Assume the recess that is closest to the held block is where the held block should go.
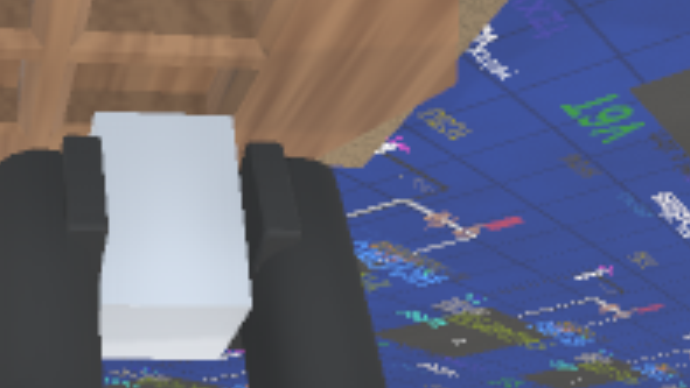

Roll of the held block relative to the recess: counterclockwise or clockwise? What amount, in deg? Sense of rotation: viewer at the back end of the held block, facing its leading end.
0°
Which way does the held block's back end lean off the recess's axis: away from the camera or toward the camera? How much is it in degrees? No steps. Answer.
Toward, 8°
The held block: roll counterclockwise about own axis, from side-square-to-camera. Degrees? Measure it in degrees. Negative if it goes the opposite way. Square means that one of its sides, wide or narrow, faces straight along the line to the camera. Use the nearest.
-11
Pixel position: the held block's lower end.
(153, 149)
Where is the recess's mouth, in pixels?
(149, 106)
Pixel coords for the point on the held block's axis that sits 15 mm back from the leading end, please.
(159, 240)
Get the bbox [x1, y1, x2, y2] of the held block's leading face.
[80, 111, 232, 184]
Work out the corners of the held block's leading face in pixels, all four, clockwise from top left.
(94, 111), (232, 116), (204, 184), (80, 180)
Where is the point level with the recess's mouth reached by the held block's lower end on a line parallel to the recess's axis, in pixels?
(151, 100)
